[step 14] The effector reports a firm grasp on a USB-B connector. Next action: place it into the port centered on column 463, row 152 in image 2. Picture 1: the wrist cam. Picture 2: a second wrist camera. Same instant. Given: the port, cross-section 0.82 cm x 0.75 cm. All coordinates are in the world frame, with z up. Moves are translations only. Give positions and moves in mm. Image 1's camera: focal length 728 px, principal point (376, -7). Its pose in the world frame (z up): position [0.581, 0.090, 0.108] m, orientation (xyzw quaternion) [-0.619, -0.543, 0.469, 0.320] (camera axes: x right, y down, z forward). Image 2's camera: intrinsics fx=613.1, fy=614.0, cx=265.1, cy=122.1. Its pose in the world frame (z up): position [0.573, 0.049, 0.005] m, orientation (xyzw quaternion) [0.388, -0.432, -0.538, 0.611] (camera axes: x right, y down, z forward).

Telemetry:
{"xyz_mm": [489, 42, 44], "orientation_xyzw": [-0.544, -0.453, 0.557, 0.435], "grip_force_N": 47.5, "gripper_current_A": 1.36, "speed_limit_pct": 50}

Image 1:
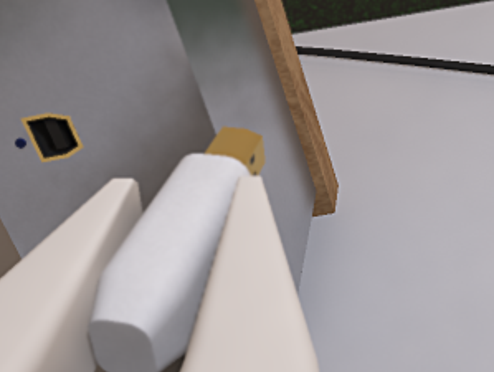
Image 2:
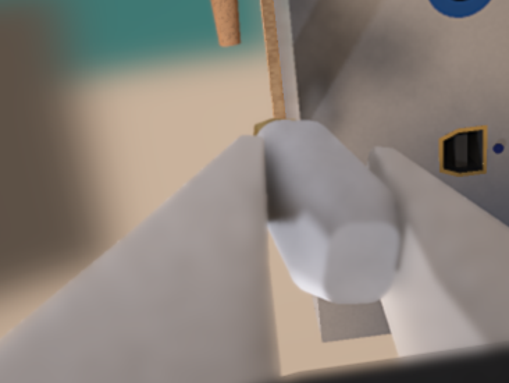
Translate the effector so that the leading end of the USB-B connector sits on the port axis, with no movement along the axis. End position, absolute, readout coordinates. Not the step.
[489, 7, 52]

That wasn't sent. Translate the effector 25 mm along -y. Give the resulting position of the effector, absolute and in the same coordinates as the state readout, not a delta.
[489, 17, 44]
